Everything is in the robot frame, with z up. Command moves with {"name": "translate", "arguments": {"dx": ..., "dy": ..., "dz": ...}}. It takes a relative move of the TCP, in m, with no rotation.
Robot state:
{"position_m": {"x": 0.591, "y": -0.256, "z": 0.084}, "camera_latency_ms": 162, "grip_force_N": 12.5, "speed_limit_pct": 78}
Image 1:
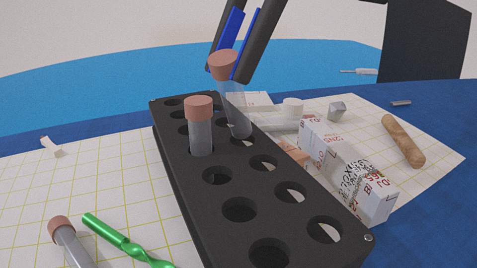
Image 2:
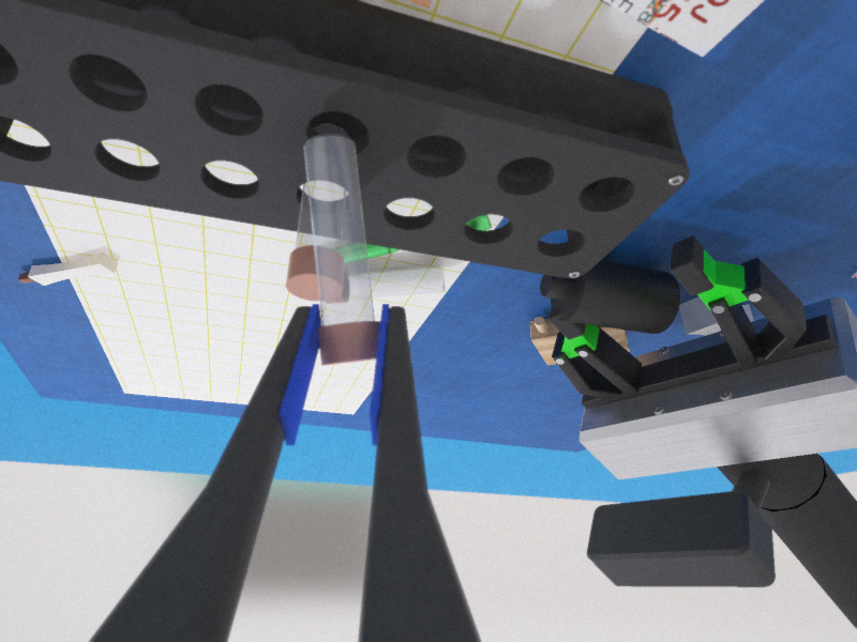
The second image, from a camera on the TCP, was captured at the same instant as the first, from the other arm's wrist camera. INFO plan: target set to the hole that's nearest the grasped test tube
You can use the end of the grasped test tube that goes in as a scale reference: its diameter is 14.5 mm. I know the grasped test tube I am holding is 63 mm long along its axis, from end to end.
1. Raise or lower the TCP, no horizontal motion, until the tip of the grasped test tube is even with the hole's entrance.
{"name": "translate", "arguments": {"dx": 0.000, "dy": 0.000, "dz": -0.005}}
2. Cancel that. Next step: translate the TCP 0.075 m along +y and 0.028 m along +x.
{"name": "translate", "arguments": {"dx": 0.028, "dy": 0.075, "dz": 0.000}}
